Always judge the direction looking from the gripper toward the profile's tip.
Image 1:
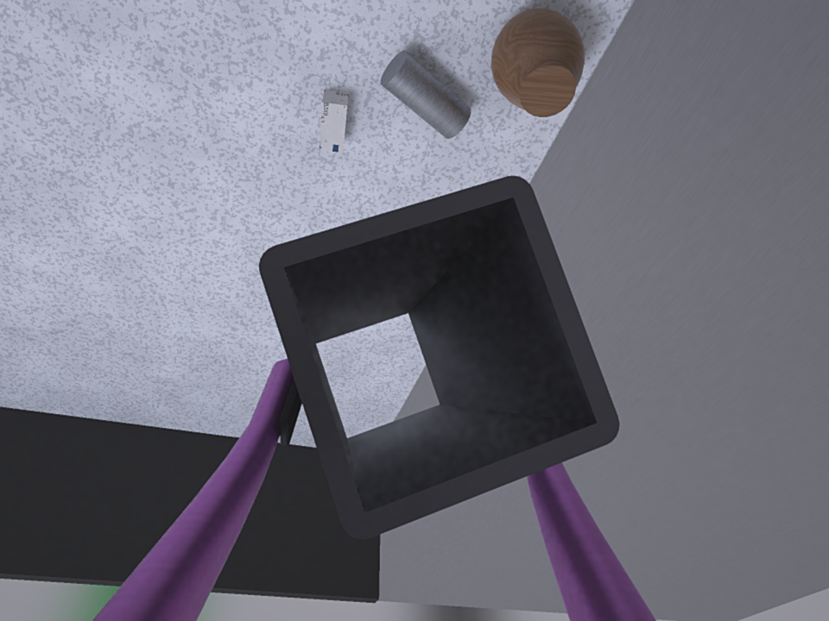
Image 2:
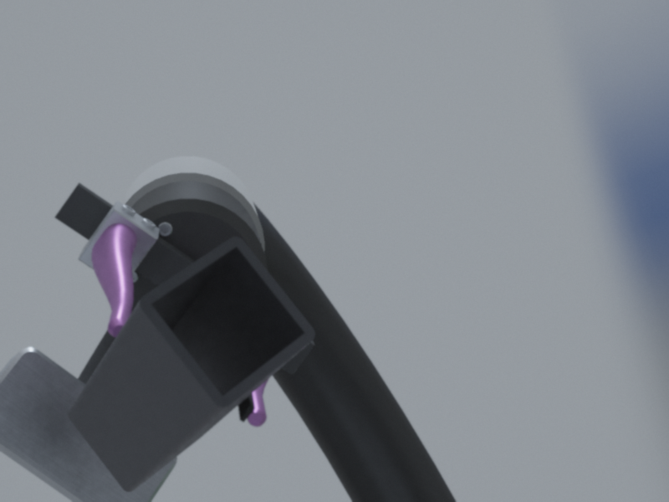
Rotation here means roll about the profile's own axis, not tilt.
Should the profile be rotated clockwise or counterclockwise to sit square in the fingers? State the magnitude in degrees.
clockwise, 23 degrees
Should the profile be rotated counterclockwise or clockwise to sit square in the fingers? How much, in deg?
clockwise, 23 degrees
